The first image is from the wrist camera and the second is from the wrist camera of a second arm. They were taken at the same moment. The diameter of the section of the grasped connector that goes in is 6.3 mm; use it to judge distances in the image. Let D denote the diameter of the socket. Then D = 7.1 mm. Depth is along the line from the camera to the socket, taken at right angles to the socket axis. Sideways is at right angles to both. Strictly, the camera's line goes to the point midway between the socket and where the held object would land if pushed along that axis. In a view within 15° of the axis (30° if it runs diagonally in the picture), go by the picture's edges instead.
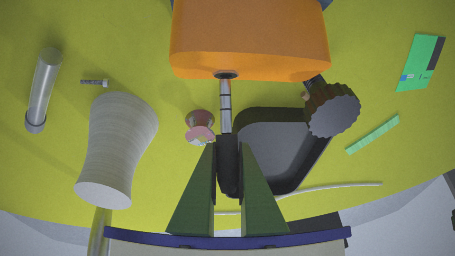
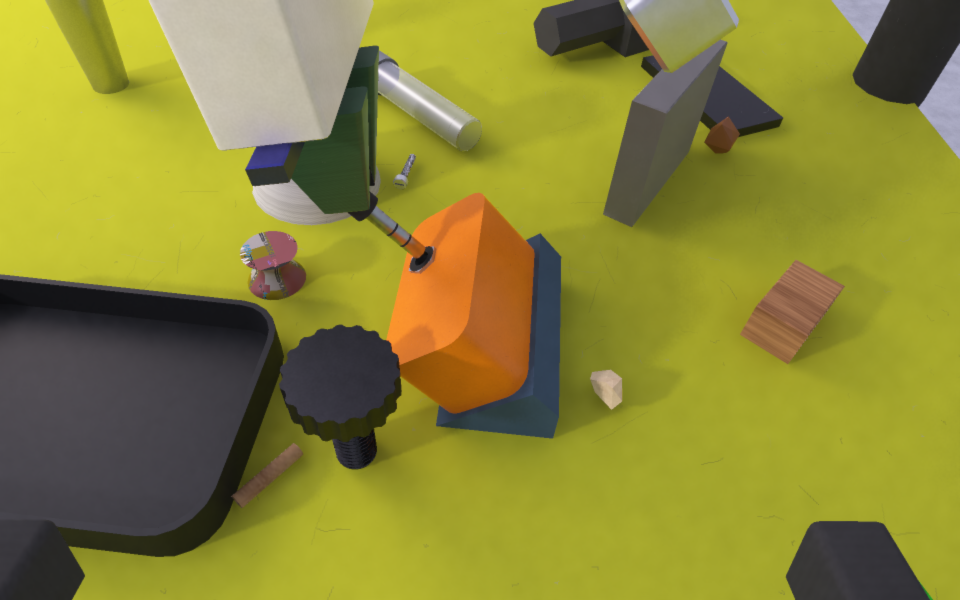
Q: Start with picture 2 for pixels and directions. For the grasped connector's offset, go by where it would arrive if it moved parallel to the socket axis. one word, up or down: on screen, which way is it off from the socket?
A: up
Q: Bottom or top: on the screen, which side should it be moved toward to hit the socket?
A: bottom
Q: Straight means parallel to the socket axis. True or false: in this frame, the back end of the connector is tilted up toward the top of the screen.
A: False
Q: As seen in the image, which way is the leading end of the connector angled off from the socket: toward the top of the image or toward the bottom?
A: top
